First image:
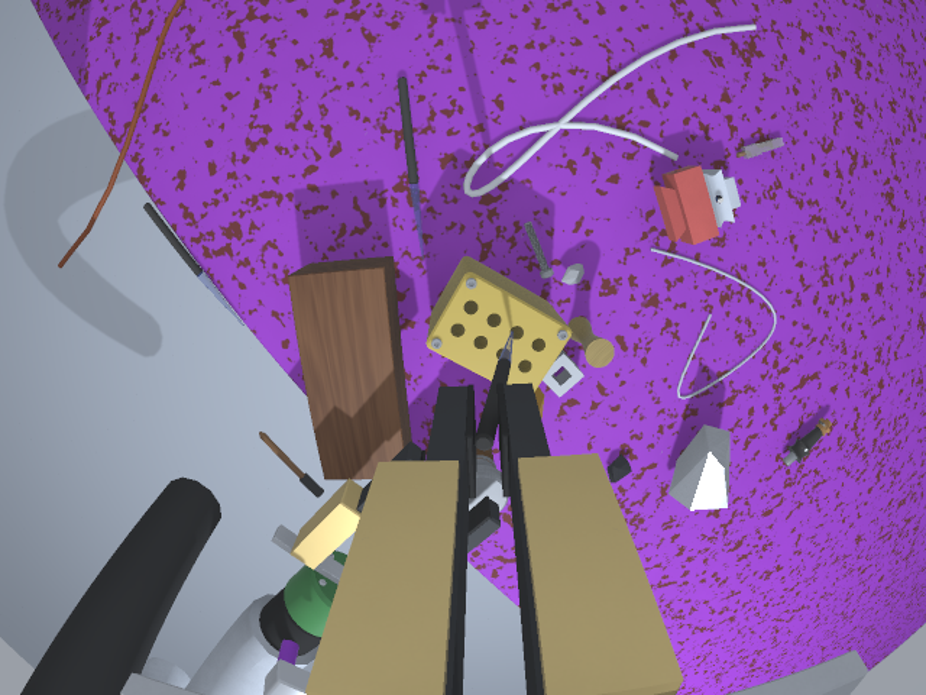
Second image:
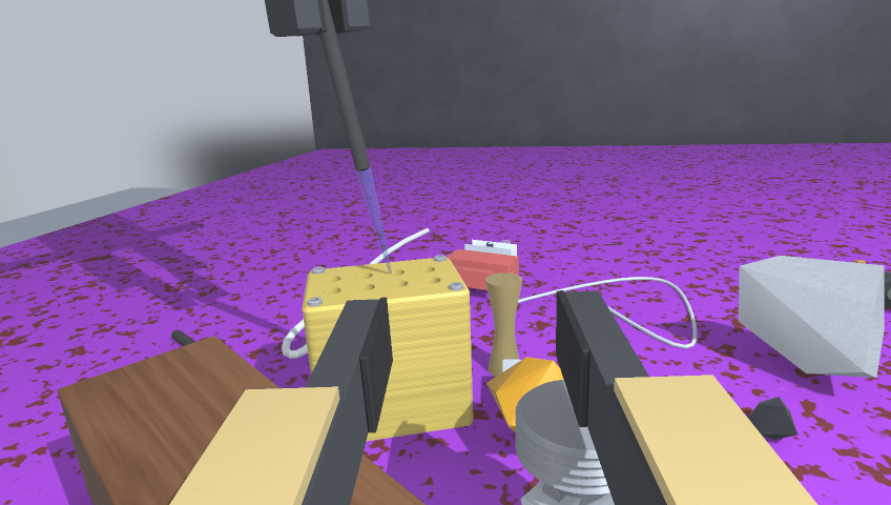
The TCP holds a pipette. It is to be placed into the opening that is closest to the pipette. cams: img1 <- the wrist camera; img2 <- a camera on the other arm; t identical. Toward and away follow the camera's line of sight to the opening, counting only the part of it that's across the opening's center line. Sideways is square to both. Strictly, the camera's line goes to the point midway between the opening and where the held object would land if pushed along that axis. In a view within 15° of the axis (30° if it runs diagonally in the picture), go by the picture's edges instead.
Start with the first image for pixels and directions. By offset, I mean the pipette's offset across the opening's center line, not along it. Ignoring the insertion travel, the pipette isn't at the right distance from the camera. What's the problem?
It's too close to the camera.
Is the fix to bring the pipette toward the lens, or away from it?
Away from the lens, 1.6 mm.
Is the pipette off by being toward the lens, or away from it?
Toward the lens, 1.6 mm.
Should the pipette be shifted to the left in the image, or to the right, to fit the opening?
It should be shifted to the right.
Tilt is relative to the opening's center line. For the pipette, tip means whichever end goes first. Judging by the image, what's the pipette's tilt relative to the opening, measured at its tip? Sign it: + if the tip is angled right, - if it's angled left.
10.0°
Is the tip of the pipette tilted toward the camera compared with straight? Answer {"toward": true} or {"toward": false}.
{"toward": false}
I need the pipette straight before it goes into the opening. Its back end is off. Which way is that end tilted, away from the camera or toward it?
Toward the camera.
